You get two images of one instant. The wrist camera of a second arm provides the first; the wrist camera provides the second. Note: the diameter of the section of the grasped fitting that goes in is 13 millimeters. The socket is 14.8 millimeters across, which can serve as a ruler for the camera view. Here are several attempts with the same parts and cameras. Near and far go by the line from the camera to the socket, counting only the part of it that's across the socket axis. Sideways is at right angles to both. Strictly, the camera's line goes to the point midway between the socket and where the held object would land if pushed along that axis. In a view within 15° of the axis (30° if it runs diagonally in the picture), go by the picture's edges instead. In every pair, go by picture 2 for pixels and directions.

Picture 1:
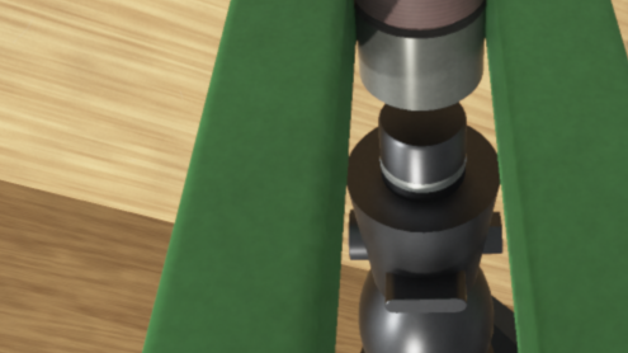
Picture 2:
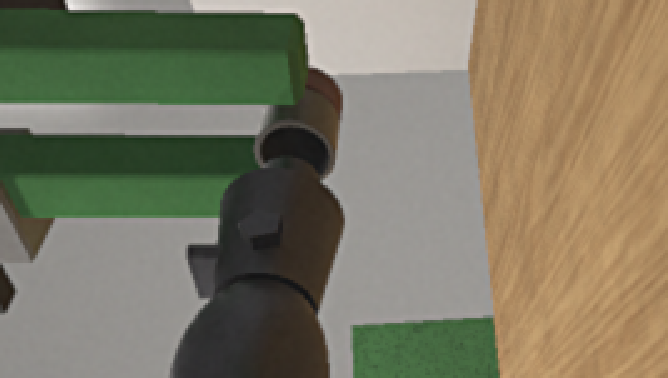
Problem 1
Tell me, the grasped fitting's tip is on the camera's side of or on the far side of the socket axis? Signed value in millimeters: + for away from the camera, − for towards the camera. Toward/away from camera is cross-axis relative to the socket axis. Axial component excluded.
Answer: 0.0

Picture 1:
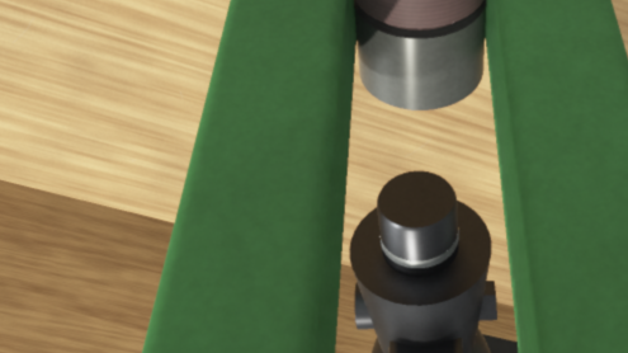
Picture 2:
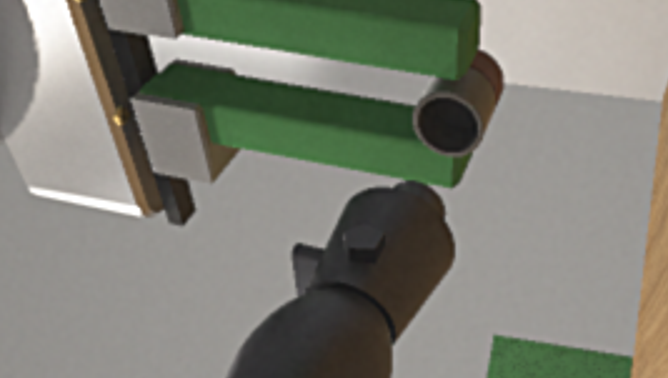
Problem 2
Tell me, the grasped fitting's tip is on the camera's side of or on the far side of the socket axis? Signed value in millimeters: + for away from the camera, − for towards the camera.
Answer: 0.6
